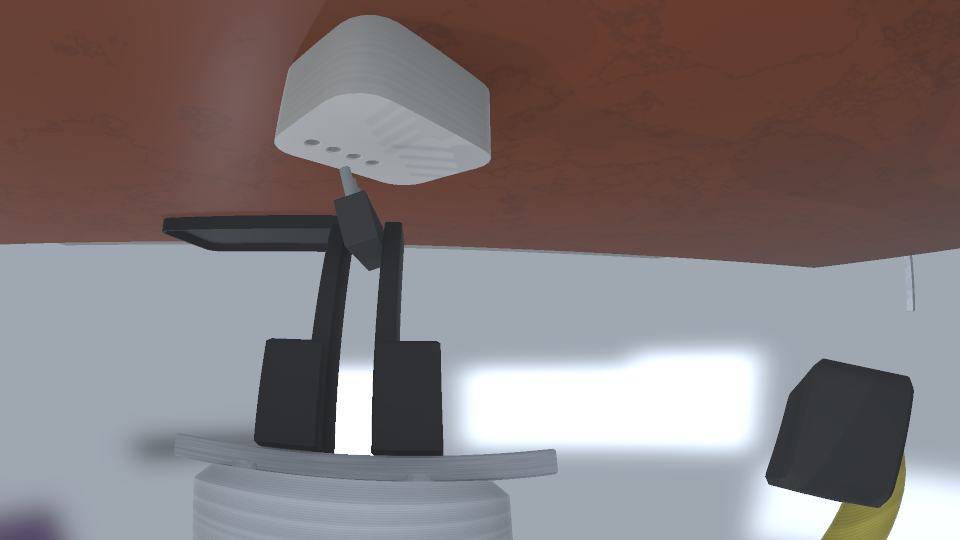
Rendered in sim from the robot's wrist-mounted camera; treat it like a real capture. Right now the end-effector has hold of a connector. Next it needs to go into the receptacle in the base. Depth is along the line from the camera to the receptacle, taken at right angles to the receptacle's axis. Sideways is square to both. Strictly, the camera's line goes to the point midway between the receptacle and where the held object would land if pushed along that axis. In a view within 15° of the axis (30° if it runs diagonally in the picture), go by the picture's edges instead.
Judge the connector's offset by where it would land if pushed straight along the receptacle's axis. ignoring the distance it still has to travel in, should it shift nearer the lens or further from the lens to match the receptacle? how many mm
nearer the lens, 2.8 mm
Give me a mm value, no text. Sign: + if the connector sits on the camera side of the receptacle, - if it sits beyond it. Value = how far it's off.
-2.8
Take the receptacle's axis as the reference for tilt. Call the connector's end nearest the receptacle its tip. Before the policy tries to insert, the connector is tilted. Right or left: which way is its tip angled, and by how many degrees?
Left, 16 degrees
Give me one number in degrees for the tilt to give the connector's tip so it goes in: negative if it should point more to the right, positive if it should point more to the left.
-16°
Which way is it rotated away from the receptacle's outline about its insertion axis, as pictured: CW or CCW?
CW
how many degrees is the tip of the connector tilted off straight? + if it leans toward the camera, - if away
-10°
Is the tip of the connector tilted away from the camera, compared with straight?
Yes
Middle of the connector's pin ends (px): [353, 185]
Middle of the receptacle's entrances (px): [344, 153]
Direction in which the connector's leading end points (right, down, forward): [-0.33, -0.93, 0.14]
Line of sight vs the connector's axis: 63°
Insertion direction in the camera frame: [-0.01, -1.00, 0.09]
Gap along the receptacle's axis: 9.6 mm
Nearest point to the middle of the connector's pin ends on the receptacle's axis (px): [341, 182]
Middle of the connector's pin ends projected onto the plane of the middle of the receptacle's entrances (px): [355, 157]
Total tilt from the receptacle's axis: 19°
